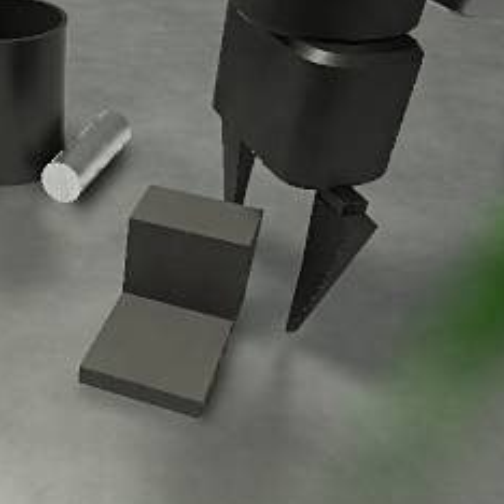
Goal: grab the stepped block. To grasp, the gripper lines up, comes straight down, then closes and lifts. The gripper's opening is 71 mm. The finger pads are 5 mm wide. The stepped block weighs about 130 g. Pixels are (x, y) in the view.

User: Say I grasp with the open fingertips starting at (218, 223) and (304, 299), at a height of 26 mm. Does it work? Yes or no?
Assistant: No
